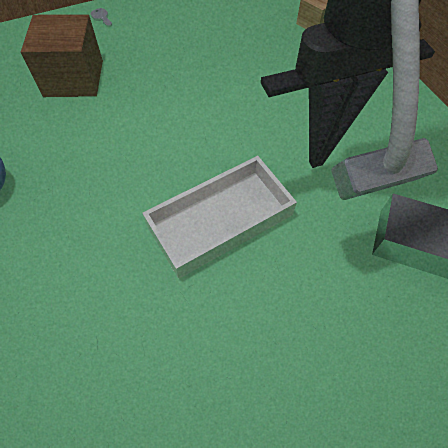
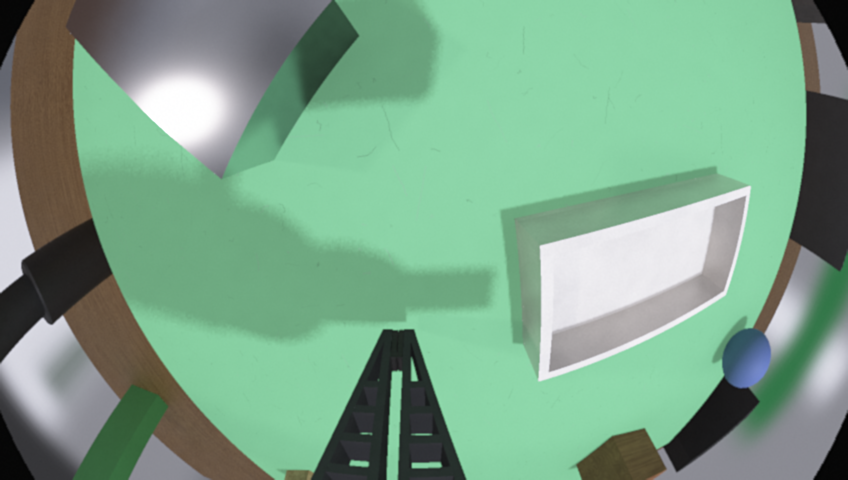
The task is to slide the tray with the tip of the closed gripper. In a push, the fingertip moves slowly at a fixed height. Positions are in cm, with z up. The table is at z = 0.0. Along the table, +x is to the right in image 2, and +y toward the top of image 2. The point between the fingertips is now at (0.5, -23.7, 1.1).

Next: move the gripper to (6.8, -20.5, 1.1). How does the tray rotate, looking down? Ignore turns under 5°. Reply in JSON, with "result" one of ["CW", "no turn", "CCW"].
{"result": "CW"}

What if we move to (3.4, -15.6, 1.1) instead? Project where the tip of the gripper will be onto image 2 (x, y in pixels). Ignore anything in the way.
(501, 92)
